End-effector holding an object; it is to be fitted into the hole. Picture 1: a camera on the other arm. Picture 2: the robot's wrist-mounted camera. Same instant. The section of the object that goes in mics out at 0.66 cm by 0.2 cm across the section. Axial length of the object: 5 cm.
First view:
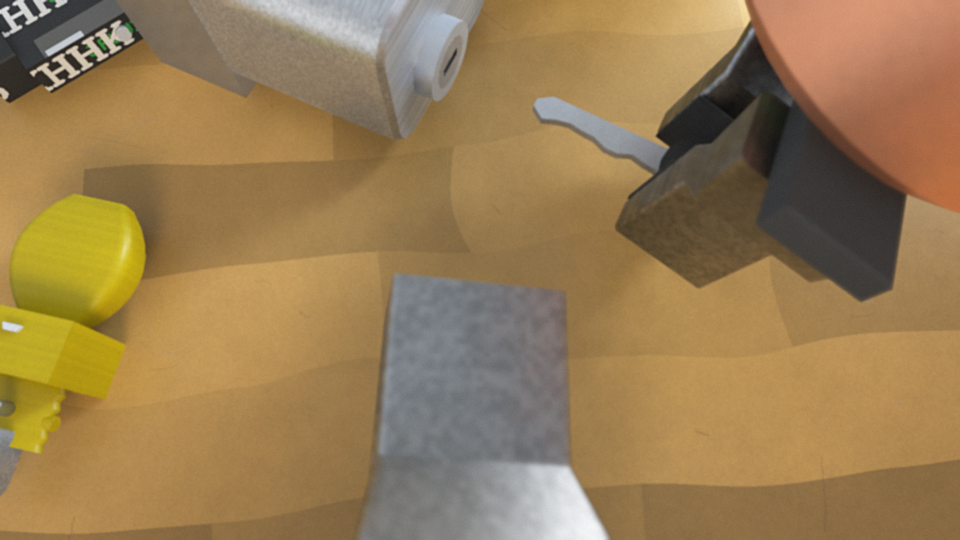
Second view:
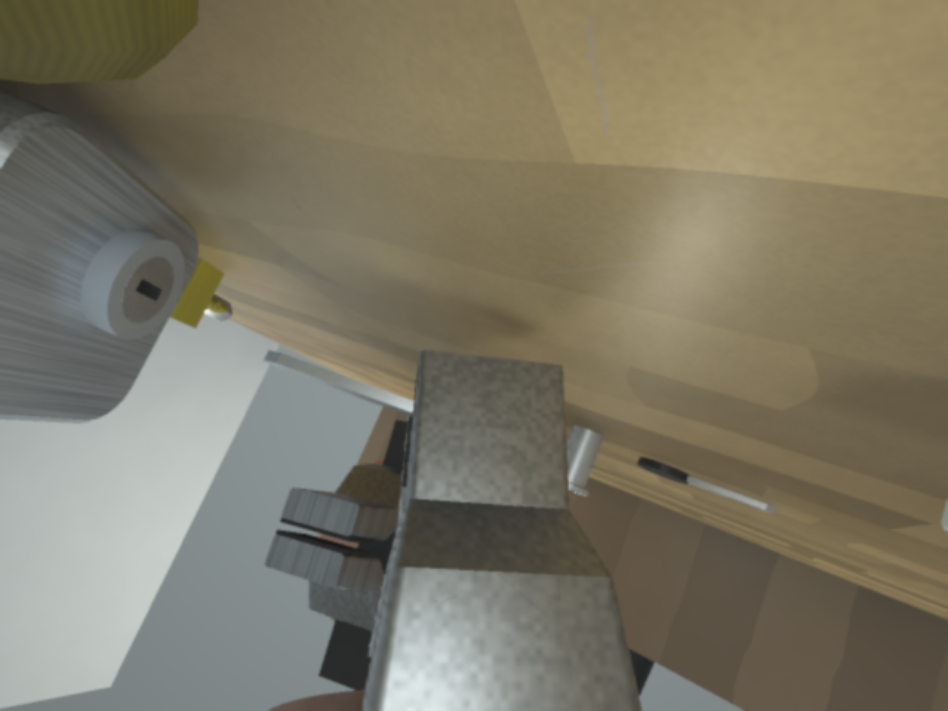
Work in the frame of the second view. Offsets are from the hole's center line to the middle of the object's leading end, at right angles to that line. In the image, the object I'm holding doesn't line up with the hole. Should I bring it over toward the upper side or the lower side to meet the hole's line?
upper

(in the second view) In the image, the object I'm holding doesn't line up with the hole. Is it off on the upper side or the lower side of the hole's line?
lower

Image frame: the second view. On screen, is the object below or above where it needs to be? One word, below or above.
below

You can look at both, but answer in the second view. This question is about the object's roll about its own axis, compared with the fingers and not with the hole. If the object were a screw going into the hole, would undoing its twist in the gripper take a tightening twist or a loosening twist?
It would take a tightening twist of 10 degrees.

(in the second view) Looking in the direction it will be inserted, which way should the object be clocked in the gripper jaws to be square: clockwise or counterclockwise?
Clockwise

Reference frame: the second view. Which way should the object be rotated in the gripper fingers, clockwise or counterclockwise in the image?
Clockwise

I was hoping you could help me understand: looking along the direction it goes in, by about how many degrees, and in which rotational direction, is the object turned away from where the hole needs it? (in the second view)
5° clockwise

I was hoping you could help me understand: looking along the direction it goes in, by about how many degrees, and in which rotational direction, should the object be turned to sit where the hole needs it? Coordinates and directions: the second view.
5° counterclockwise

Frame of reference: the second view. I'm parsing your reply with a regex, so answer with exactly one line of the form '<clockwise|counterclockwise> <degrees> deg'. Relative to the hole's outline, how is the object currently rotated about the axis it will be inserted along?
clockwise 5 deg

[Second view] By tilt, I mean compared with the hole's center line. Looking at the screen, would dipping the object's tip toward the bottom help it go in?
No

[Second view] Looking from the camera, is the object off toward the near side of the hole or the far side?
Far side

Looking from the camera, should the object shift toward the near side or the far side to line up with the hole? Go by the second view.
Near side

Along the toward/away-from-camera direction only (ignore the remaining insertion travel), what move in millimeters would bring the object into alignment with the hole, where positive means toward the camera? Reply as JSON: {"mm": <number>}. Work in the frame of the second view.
{"mm": 3.4}
